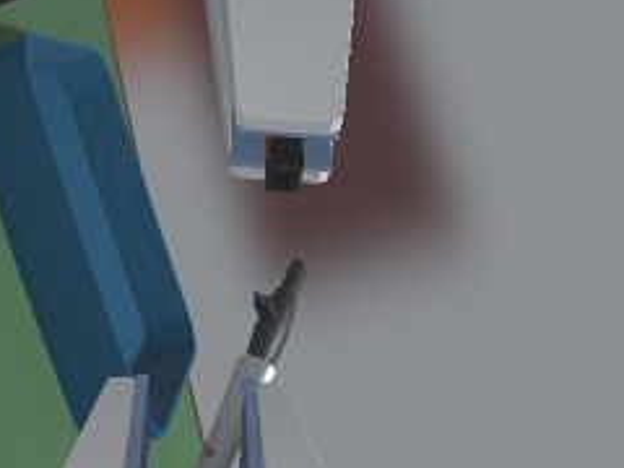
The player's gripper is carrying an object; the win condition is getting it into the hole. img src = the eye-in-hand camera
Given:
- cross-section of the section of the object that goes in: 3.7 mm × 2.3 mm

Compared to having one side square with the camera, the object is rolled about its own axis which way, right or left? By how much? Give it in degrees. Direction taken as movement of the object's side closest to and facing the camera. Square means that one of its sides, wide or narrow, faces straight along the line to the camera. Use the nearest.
Hard to tell from this view: probably between 36 degrees left and 9 degrees right. I'd look again from closer, or from another side.
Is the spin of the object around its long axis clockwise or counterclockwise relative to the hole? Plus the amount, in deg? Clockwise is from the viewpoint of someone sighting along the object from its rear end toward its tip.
Can't tell exactly from this view: probably between 14 degrees counterclockwise and 58 degrees counterclockwise. I'd look again from closer, or from another side.
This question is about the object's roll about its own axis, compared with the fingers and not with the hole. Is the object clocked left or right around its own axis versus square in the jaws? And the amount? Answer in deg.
Can't tell exactly from this view: probably between 57 degrees left and 13 degrees left. I'd look again from closer, or from another side.
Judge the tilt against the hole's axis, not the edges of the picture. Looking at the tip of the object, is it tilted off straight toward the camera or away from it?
Away
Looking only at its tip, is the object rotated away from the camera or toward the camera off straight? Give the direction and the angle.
Away from the camera, 3°
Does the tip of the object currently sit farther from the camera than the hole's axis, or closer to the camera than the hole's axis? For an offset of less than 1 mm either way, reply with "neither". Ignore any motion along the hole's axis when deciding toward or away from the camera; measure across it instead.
neither
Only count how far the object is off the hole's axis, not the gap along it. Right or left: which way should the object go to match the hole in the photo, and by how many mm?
Left, 2.1 mm
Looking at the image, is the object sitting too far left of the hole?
No
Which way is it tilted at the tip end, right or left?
right
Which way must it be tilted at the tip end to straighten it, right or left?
left
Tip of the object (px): (299, 266)
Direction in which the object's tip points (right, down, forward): [0.35, -0.71, 0.61]
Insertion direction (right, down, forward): [0.00, -0.78, 0.63]
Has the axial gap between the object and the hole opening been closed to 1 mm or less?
No
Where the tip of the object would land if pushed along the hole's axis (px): (297, 179)
